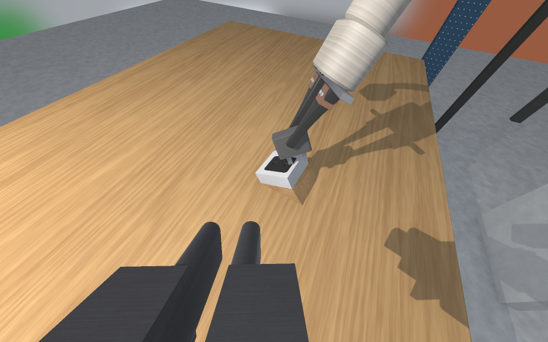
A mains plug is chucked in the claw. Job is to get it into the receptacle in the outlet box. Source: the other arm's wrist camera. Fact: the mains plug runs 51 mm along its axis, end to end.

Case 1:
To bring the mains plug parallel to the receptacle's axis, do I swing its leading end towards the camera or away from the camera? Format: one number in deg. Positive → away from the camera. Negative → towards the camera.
-1
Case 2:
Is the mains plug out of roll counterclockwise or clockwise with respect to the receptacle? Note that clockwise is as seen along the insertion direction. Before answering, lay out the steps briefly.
Across its leading end, its midline runs from (288, 164) to (307, 158)
Matched to the receptacle, that would run from (290, 160) to (307, 162)
So it's rolled about 35° counterclockwise
Answer: counterclockwise
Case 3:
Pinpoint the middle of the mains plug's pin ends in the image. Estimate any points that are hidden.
(298, 161)
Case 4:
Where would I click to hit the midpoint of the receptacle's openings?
(280, 163)
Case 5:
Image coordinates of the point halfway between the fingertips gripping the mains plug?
(288, 141)
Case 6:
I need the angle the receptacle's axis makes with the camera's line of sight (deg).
56
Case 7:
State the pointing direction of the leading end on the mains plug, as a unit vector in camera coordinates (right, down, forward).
[0.32, 0.74, 0.59]
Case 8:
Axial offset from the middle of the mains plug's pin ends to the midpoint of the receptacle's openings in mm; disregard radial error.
1.5 mm
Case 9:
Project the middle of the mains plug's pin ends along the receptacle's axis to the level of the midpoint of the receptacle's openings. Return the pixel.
(298, 162)
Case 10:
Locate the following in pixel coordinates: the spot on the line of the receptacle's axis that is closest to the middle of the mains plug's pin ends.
(279, 162)
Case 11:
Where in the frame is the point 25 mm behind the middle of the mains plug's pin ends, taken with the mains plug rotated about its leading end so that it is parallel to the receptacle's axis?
(293, 147)
